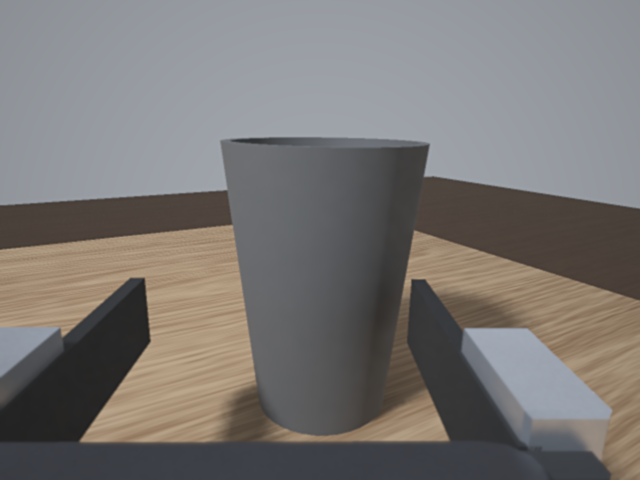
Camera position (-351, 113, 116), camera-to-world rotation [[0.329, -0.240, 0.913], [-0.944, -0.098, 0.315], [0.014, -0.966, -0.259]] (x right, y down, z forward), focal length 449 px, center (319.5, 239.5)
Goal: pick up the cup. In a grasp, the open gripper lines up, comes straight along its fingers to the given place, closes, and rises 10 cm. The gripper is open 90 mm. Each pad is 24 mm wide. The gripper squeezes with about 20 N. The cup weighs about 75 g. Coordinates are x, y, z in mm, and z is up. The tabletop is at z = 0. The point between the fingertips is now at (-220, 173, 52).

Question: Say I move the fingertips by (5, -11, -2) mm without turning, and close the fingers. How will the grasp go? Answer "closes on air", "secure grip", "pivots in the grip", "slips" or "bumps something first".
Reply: slips

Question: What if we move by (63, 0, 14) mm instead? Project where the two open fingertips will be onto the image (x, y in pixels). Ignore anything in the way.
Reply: (237, 231) and (430, 232)

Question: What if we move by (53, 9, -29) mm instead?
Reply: (212, 321) and (401, 321)

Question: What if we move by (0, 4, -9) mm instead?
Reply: (141, 331) and (395, 332)

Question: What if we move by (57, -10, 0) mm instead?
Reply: (251, 264) and (448, 265)

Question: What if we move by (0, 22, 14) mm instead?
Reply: (94, 264) and (349, 265)

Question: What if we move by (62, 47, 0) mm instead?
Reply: (155, 249) and (334, 250)
